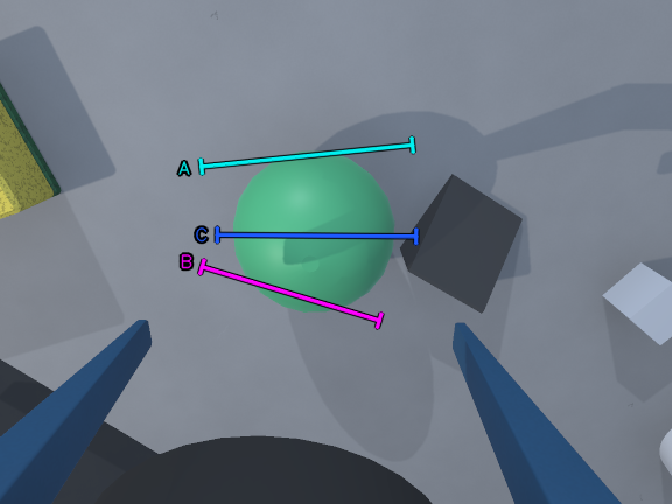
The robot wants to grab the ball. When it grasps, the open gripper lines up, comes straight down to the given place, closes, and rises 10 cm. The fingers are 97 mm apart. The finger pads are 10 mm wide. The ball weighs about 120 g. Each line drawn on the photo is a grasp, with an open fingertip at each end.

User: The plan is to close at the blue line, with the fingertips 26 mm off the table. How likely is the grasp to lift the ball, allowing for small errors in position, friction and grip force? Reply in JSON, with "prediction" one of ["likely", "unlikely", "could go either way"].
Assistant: {"prediction": "likely"}
